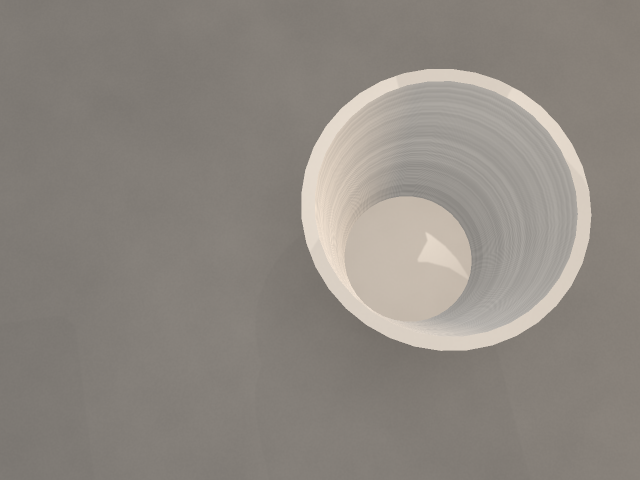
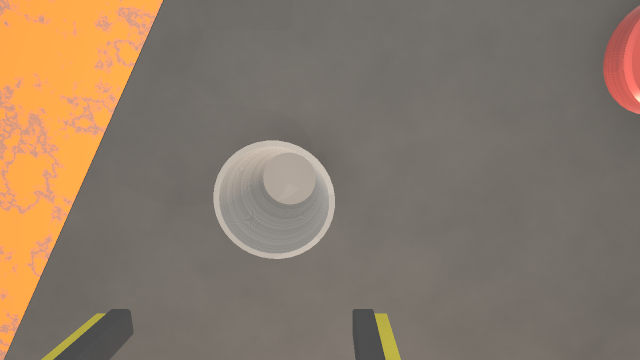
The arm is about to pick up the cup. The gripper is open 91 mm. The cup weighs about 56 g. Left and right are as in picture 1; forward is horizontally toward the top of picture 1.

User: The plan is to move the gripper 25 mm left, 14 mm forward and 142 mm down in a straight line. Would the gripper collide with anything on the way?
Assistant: Yes.
